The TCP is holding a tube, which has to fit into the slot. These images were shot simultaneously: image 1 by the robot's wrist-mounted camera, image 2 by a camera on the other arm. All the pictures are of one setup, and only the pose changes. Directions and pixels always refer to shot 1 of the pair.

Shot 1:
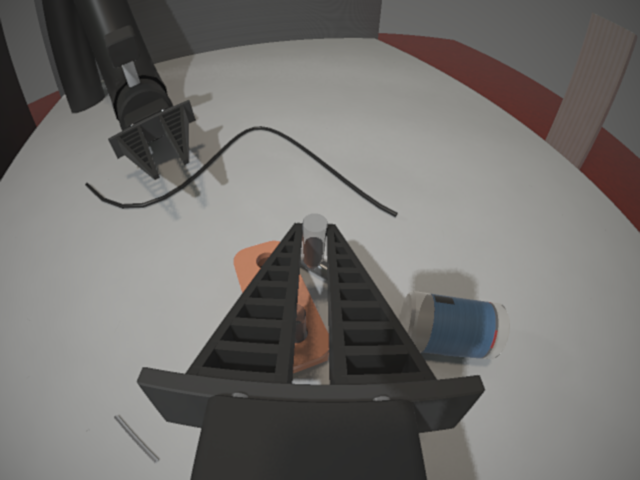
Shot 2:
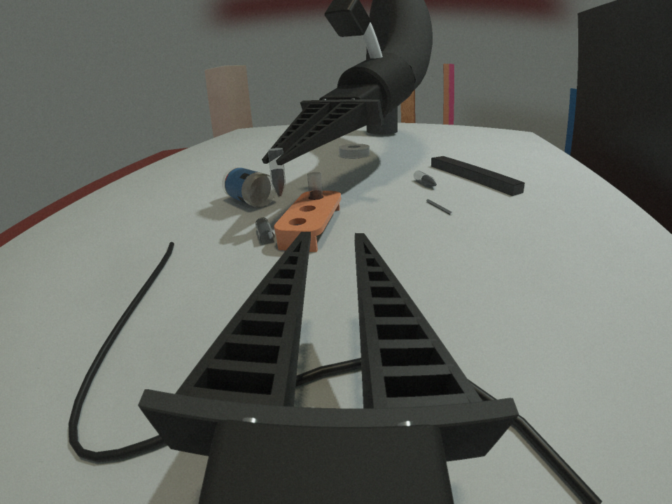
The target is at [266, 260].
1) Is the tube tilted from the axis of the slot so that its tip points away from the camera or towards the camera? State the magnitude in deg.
away, 3°
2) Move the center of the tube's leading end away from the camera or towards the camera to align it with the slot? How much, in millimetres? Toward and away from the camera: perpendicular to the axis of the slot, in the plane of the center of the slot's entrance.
away, 16.9 mm

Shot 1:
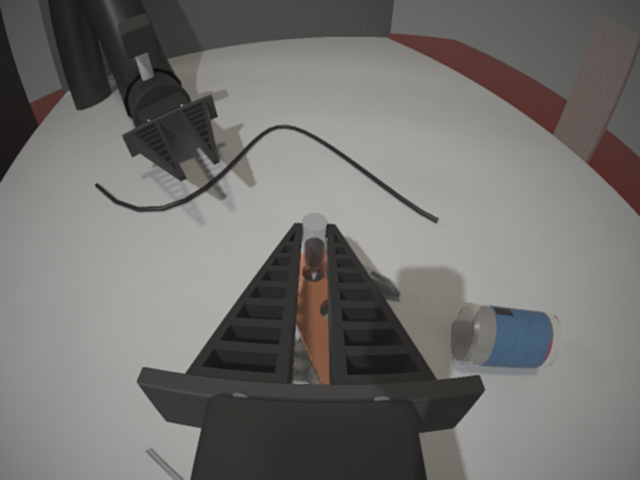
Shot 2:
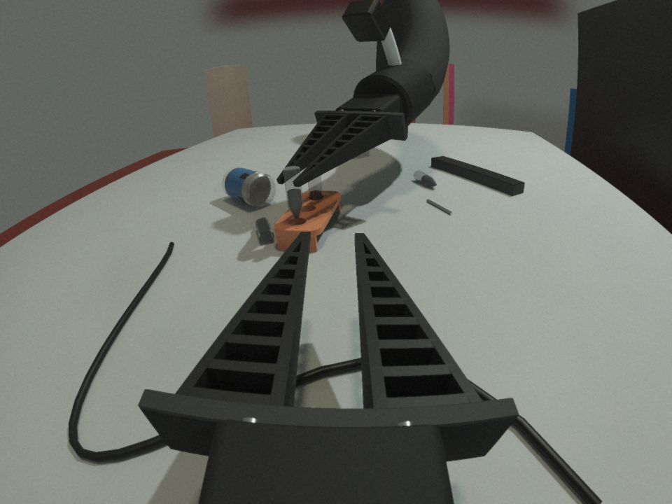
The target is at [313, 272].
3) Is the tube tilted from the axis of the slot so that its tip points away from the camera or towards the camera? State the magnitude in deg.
0°
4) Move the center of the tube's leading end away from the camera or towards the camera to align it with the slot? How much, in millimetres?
0.0 mm
